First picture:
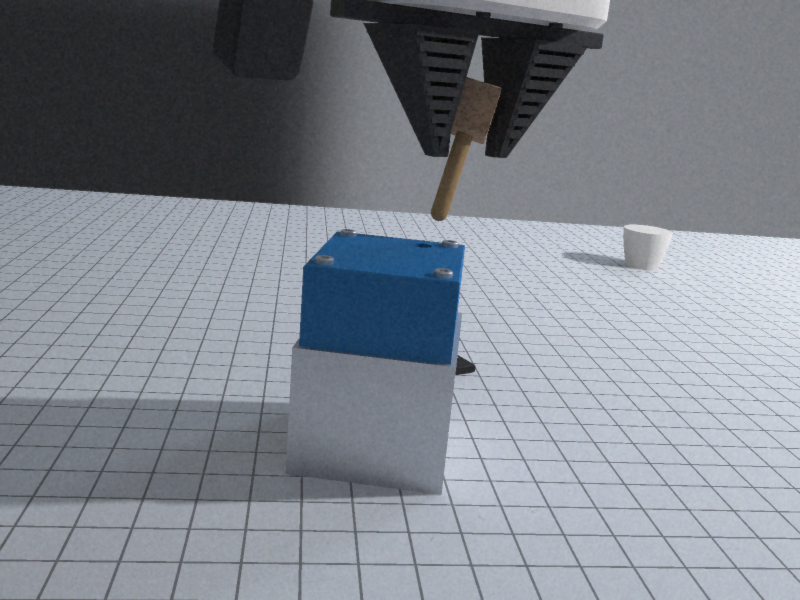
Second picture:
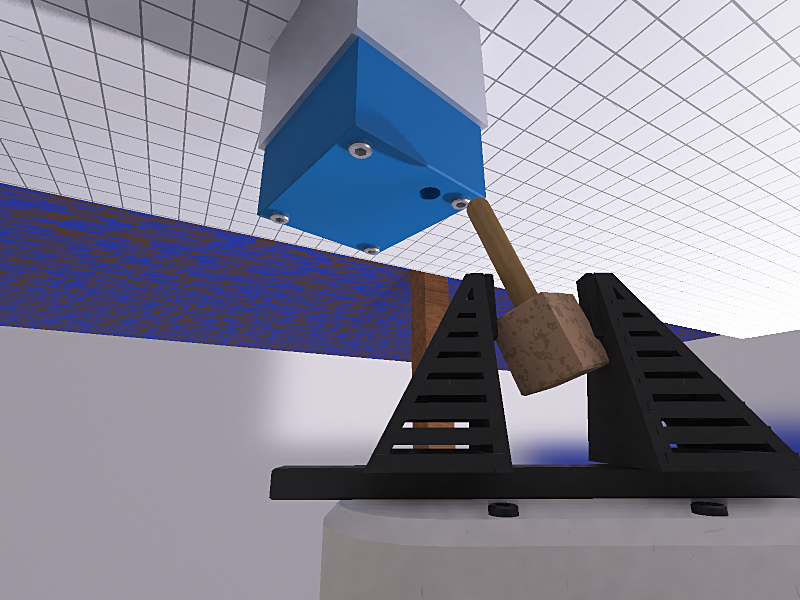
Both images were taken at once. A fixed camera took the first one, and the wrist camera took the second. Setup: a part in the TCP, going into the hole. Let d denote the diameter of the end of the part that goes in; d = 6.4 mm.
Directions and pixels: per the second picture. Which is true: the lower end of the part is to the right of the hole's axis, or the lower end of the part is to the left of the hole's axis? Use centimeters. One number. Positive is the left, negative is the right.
-1.24

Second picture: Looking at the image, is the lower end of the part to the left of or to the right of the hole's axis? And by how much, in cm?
Right, 1.24 cm

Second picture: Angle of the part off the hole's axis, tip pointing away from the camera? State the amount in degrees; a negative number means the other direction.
1.9

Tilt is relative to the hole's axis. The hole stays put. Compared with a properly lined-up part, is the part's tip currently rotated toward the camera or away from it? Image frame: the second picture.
The tip is rotated 1.9° away from the camera.

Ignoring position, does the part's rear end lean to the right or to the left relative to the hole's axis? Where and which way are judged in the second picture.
Right

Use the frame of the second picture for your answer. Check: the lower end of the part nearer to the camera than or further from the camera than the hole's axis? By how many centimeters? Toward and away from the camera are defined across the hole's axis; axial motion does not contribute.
Nearer, 0.60 cm
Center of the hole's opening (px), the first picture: (422, 245)
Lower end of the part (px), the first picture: (436, 220)
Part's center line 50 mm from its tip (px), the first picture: (478, 93)
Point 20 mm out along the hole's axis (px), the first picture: (428, 190)
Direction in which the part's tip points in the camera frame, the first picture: [-0.31, 0.95, 0.01]
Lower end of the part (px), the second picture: (473, 200)
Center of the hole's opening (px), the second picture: (429, 193)
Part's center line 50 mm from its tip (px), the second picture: (562, 369)
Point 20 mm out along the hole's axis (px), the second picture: (431, 255)
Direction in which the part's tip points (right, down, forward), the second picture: [-0.34, -0.87, 0.37]
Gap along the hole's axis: 0.71 cm
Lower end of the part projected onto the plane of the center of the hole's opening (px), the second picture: (472, 178)
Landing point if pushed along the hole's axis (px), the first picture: (434, 239)
